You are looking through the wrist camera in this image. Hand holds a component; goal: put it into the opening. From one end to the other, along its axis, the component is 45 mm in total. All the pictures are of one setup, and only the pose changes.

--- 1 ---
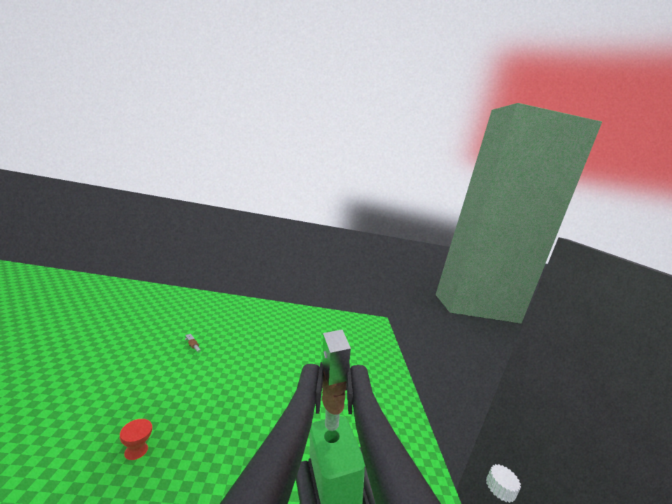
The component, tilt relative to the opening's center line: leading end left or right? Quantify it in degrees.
left, 1 degree
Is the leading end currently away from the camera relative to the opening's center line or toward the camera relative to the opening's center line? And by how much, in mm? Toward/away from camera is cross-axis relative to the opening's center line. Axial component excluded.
toward, 3 mm
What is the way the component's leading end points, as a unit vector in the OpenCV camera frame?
[-0.04, 0.87, 0.50]
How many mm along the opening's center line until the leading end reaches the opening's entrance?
10 mm

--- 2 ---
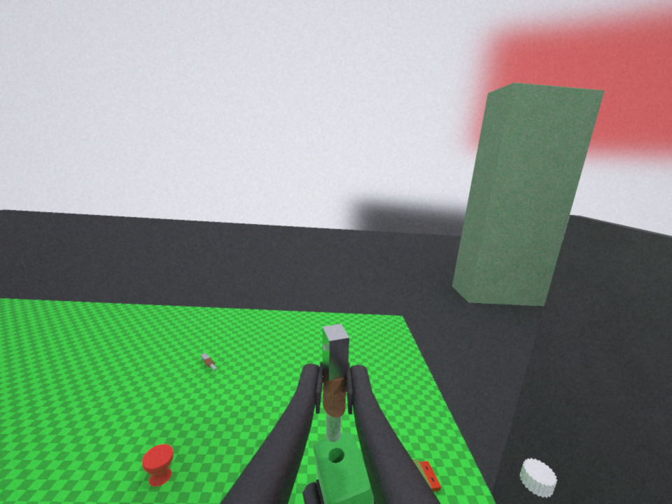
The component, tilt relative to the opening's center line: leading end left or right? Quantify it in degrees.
left, 7 degrees
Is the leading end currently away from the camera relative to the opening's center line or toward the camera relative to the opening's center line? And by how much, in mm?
toward, 1 mm
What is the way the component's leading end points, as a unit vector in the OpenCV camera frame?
[-0.02, 0.95, 0.32]
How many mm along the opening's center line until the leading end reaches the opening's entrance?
12 mm
